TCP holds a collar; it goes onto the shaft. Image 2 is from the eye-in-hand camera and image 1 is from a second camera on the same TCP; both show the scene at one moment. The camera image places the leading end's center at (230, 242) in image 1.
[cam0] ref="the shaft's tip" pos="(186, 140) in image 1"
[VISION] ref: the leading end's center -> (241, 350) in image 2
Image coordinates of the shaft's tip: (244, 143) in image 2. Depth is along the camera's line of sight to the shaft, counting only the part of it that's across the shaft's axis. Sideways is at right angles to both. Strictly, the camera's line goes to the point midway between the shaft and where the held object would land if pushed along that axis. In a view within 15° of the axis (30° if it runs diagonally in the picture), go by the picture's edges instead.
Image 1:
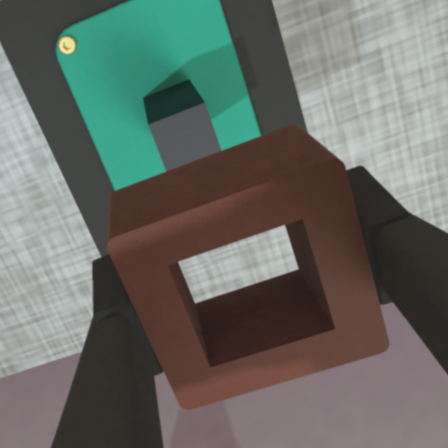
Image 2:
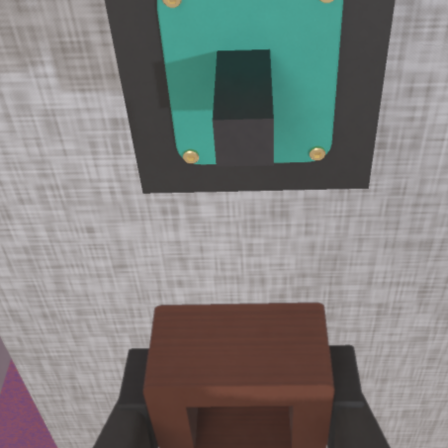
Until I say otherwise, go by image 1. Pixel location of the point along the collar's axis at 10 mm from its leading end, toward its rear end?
(241, 269)
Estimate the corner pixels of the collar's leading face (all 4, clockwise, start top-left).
(106, 193), (299, 120), (345, 287), (172, 342)
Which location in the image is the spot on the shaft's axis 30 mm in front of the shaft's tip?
(199, 173)
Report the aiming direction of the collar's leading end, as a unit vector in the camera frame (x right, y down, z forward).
[0.02, -0.40, 0.92]
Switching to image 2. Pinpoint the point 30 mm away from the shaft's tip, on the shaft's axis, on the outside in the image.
(243, 213)
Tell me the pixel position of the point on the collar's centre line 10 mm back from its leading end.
(241, 391)
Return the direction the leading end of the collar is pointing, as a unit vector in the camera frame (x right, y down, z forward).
[0.01, -0.68, 0.73]
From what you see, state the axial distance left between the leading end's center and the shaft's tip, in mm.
71.5
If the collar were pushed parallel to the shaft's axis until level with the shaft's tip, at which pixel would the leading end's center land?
(243, 147)
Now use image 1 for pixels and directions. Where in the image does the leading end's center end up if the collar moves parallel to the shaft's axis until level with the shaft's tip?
(185, 136)
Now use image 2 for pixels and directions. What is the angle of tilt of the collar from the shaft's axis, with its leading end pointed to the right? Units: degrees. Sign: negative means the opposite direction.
0
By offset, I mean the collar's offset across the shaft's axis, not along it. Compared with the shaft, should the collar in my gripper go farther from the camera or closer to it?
It should go closer to the camera.
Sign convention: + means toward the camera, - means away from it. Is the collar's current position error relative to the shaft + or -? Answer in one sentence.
The error is -.
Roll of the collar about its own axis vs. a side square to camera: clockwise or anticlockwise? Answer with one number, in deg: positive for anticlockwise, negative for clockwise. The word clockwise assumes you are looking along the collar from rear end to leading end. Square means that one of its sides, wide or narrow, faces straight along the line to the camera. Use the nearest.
2
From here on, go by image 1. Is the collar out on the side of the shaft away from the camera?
No
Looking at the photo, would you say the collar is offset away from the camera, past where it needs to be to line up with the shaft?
No
